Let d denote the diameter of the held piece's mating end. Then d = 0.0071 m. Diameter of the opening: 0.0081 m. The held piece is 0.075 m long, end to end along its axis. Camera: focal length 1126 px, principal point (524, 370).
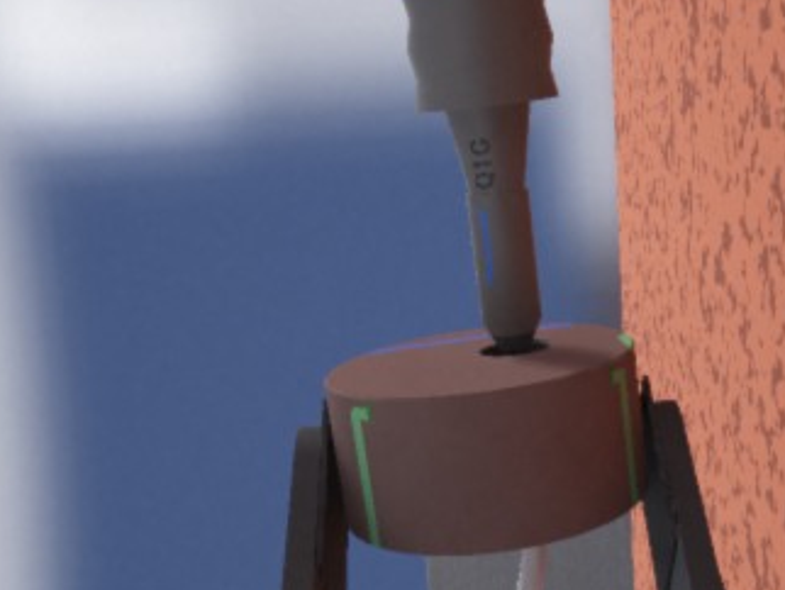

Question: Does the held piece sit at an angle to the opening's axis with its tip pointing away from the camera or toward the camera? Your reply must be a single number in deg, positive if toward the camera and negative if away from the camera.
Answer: -3
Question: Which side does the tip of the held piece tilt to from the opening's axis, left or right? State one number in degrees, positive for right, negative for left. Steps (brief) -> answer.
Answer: Tip at (515, 347)
30 mm back along its center line: (484, 84)
If it were straight, that would be at (482, 84)
The difference has a component of 2.3 px right
At about 9.06 px/mm, that's 2.3 / 9.06 = 0.3 mm
Its tail end leans asin(0.3 / 30) = 1° that way, so its tip points left
=> -1
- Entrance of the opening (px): (515, 347)
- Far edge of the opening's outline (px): (514, 341)
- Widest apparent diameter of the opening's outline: 68 px
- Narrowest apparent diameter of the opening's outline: 14 px
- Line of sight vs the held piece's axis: 76°
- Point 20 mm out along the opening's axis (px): (494, 176)
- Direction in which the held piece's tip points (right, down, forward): [0.11, 0.96, 0.27]
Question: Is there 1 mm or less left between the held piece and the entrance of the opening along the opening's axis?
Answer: Yes
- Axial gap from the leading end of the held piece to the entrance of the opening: 0.2 mm
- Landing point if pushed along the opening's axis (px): (515, 349)
